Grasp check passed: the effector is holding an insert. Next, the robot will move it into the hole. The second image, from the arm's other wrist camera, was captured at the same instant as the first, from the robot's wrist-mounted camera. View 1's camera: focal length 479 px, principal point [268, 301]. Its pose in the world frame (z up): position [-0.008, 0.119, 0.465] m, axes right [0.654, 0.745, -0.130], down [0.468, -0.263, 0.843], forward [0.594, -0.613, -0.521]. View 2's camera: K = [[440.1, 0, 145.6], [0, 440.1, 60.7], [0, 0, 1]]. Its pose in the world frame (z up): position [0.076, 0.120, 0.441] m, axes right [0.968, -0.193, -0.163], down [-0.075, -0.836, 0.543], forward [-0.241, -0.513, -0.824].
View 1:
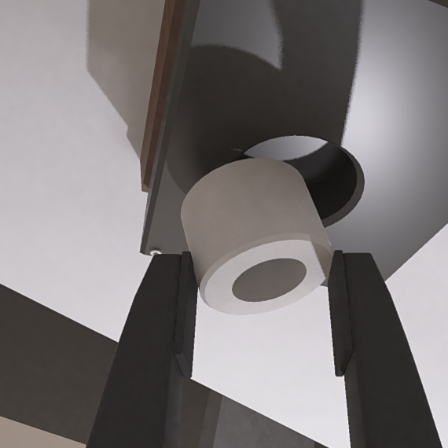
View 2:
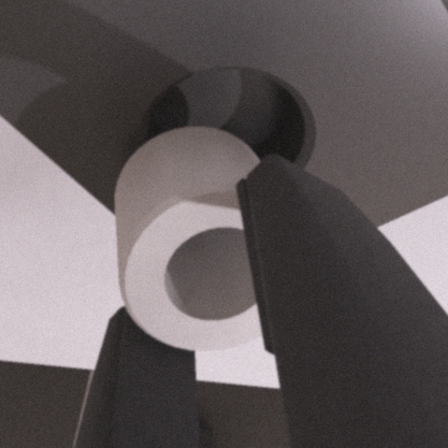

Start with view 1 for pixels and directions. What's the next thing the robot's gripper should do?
Tilt the insert's rear end 15 degrees left, pivoting on its leading end. Shift the insert 14.4 mm right and 1.1 mm to the far side. Then guide it straight in.
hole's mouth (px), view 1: [292, 191]
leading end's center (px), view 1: [244, 207]
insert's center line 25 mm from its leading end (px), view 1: [268, 276]
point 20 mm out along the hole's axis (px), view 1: [295, 245]
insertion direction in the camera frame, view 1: [-0.01, -0.88, 0.48]
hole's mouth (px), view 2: [225, 143]
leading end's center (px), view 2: [191, 197]
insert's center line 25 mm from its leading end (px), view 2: [216, 269]
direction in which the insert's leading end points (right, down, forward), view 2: [-0.10, -0.25, 0.96]
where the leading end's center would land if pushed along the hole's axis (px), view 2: [190, 178]
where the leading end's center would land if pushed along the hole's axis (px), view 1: [245, 189]
